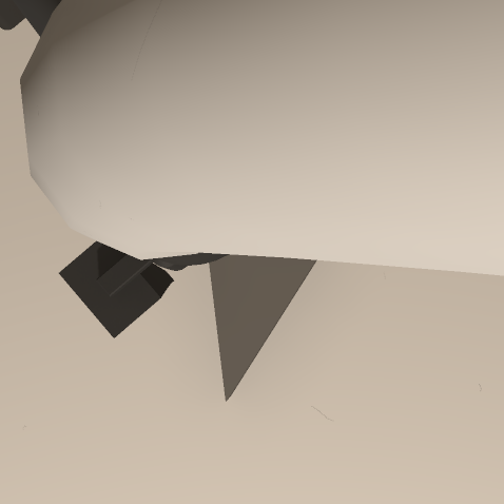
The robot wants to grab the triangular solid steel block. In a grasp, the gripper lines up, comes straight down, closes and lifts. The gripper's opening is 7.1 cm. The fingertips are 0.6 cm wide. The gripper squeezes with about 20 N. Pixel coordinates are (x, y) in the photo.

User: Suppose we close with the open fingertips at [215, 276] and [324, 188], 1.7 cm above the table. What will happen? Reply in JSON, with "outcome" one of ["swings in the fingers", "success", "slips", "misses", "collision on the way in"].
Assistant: {"outcome": "collision on the way in"}
